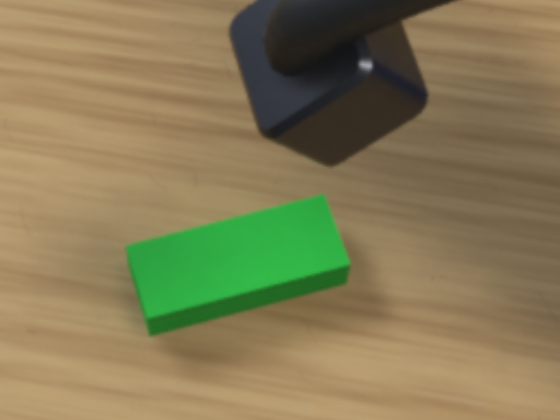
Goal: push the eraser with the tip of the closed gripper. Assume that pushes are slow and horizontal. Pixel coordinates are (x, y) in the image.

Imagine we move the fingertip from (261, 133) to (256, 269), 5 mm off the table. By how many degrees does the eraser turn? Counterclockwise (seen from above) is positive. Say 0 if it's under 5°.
-29
